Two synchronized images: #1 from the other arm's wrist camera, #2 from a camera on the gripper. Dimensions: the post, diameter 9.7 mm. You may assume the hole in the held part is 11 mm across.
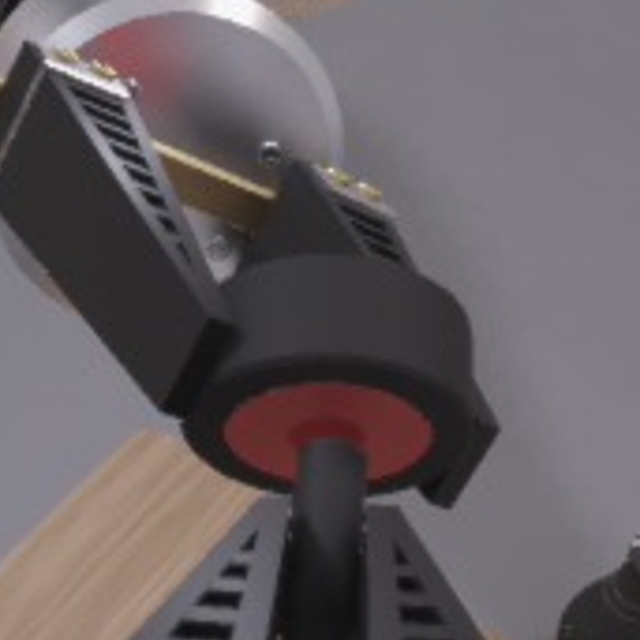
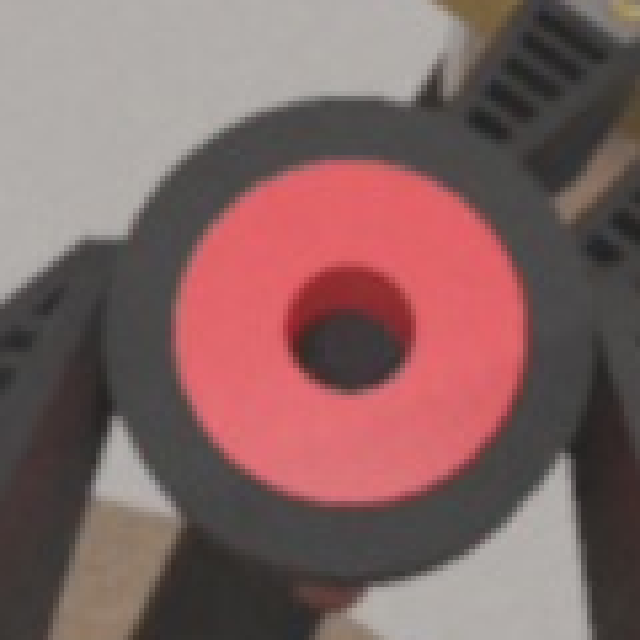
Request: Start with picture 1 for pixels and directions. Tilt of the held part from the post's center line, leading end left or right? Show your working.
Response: Leading end at (327, 437)
10 mm back along its center line: (329, 375)
If it were straight, that would be at (333, 372)
The difference has a component of 3.6 px left
At about 7.07 px/mm, that's 3.6 / 7.07 = 0.5 mm
Its back end leans asin(0.5 / 10) = 3° that way, so its leading end points right
Answer: right

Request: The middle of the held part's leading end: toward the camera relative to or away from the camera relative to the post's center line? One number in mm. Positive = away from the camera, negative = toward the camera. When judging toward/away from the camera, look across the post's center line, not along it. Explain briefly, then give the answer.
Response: Picture 1: leading end at (327, 437), post at (333, 448)
Picture 2: leading end at (346, 366), post at (360, 343)
Let g be the gap along the axis, d the offset away from picture 1's camera, and s the offset to the right in picture 1
s ≈ -0.9 mm
In picture 1 it looks 1.5 mm out along the axis: 0.92 g - 0.39 d = 1.5
In picture 2 it looks -2.3 mm out along the axis: 0.31 g - 0.82 d + 0.48 s = -2.3
Solving: g = 3.1 mm, d = 3.4 mm
Answer: 3.4

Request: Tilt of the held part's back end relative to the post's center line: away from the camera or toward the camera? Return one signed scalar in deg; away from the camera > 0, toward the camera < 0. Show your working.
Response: Leading end at (327, 437)
10 mm back along its center line: (329, 375)
If it were straight, that would be at (333, 372)
The difference has a component of 3.0 px away from the camera
At about 3.1 px/mm, that's 3.0 / 3.1 = 1.0 mm
Its back end leans asin(1.0 / 10) = 6° that way, so its leading end points toward the camera
Answer: 6
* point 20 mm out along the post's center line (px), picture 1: (343, 318)
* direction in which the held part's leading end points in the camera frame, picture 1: [-0.02, 0.89, -0.45]
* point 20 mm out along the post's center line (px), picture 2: (370, 268)
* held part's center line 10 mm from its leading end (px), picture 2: (348, 343)
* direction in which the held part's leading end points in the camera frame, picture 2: [-0.03, 0.25, 0.97]
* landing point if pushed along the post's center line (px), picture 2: (345, 376)
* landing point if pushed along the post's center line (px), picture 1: (326, 457)
